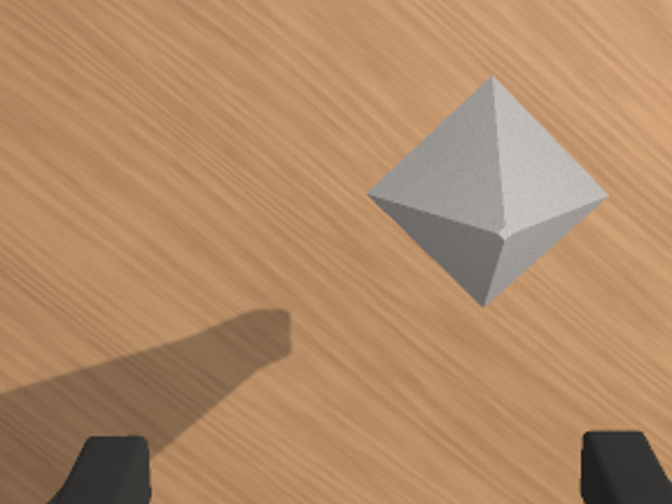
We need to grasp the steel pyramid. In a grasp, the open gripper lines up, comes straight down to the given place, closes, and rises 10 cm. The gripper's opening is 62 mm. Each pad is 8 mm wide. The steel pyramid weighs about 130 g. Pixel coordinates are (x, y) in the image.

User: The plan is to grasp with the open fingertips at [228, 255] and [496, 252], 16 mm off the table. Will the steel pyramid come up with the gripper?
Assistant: No.
